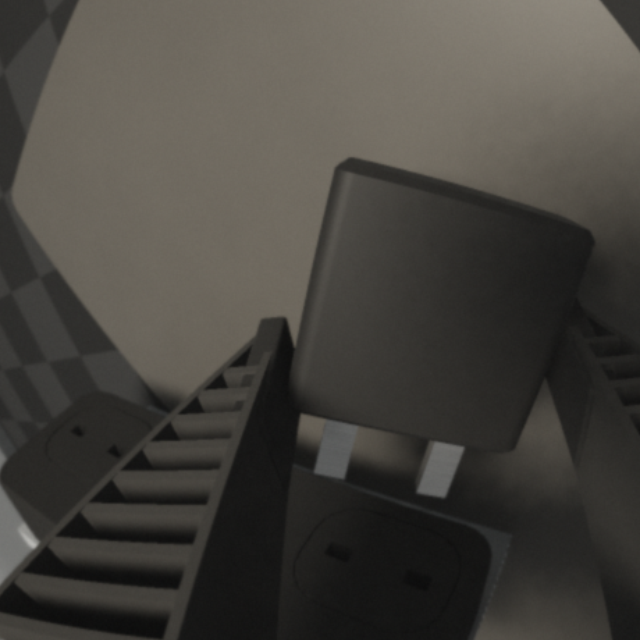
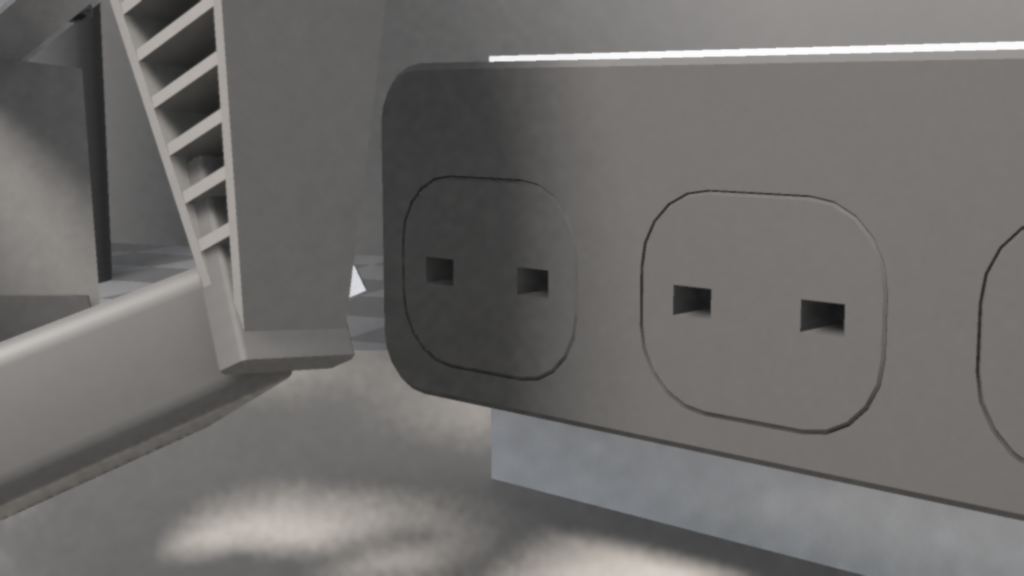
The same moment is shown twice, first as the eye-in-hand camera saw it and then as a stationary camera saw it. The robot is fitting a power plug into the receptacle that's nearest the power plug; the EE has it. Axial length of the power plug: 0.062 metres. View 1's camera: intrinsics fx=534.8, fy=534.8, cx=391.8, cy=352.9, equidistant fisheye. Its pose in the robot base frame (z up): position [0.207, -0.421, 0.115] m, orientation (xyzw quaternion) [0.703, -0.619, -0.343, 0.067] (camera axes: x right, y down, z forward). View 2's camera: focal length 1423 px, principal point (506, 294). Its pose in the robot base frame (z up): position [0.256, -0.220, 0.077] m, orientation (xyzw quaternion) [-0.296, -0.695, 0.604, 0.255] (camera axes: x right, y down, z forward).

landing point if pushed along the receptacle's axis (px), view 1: (382, 565)
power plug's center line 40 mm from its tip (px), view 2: (82, 404)
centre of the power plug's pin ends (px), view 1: (379, 482)
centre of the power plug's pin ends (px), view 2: (327, 301)
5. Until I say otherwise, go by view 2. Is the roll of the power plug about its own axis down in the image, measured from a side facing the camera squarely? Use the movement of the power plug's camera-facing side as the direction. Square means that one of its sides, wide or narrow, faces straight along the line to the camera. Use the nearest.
no
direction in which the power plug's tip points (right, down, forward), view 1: [-0.25, 0.89, 0.38]
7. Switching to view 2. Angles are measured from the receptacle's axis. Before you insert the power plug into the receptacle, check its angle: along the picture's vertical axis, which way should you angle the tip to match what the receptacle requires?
Down
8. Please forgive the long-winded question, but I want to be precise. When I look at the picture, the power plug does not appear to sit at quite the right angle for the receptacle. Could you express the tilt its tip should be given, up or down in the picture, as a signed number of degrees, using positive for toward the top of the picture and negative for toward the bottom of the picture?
-13.7°
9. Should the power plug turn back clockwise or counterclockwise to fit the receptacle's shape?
clockwise
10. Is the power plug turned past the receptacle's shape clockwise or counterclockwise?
counterclockwise
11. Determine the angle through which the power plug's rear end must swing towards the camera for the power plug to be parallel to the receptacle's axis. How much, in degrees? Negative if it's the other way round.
12.1
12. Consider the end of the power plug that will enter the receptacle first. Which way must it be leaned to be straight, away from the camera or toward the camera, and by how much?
Away from the camera, 12.1°
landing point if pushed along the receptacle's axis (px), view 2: (480, 280)
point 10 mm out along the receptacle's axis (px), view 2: (441, 282)
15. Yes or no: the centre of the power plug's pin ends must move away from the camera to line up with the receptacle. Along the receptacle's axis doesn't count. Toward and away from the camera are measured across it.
no
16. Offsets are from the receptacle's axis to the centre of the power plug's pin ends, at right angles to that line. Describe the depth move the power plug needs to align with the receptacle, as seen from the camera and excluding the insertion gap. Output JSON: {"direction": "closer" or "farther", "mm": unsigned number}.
{"direction": "closer", "mm": 1.2}
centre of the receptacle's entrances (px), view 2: (484, 276)
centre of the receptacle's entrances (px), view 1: (377, 566)
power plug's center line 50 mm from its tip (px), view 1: (448, 257)
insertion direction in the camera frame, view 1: [0.00, 0.82, 0.57]
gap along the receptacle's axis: 32.8 mm
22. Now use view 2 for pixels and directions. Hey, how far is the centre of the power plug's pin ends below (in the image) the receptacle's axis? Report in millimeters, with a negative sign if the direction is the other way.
0.5
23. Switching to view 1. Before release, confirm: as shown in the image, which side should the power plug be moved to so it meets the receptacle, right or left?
Left
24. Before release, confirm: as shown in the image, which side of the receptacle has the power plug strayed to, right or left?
Right
